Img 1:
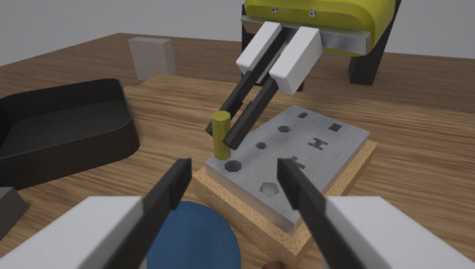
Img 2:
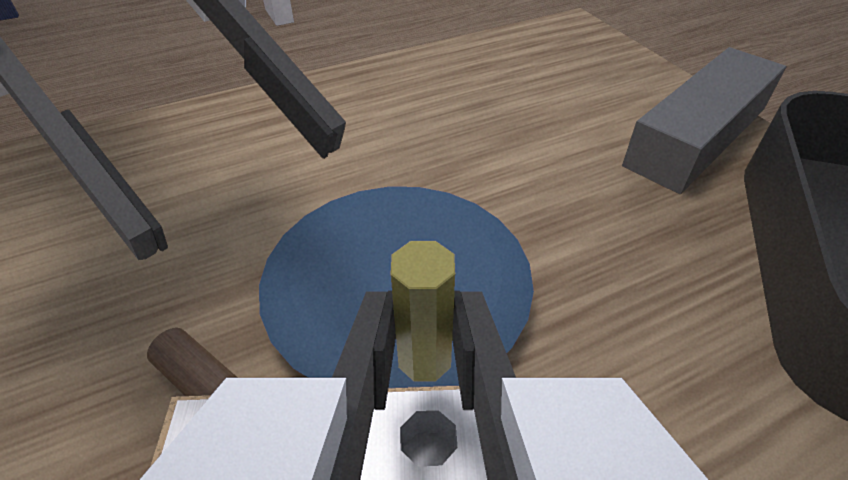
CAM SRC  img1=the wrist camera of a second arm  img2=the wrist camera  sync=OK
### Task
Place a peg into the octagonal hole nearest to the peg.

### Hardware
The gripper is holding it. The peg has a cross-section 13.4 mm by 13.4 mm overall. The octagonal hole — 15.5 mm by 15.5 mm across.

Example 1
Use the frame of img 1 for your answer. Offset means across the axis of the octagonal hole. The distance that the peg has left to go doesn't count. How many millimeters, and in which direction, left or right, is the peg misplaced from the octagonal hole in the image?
8.3 mm, left

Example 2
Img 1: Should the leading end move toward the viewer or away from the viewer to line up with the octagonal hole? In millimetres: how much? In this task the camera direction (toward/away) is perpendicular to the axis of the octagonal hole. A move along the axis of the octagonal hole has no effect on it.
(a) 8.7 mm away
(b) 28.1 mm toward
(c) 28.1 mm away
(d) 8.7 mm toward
a

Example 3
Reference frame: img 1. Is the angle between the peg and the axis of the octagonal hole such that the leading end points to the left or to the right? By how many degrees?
0.0°
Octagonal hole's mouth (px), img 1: (233, 166)
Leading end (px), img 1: (222, 154)
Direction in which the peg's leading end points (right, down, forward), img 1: [0.01, 0.81, 0.58]
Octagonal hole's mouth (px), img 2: (428, 437)
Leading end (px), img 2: (424, 358)
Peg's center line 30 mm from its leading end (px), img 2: (423, 285)
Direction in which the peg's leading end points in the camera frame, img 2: [0.01, 0.70, 0.72]
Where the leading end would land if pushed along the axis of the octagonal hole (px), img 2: (425, 396)
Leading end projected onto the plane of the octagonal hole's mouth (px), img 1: (223, 173)

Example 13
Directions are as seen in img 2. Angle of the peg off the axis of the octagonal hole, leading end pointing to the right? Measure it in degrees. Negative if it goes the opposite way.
0.5
